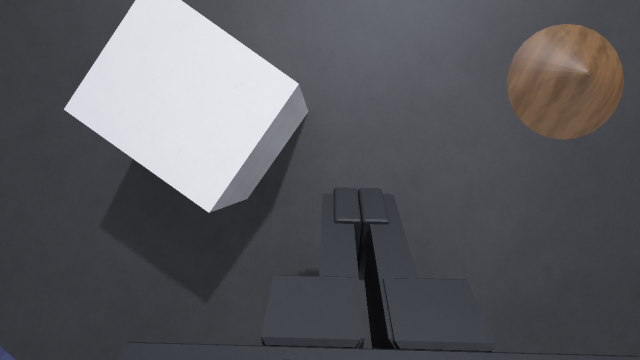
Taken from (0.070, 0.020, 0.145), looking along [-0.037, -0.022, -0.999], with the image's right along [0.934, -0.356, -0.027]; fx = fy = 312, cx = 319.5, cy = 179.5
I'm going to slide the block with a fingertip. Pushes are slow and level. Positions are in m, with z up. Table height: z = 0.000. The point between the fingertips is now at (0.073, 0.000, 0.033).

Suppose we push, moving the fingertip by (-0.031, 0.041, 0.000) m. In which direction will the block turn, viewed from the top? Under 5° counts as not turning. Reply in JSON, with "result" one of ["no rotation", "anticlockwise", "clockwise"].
{"result": "no rotation"}

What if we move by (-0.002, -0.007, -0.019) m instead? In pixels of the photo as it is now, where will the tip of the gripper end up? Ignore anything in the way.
(354, 227)

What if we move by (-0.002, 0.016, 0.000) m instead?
(334, 178)
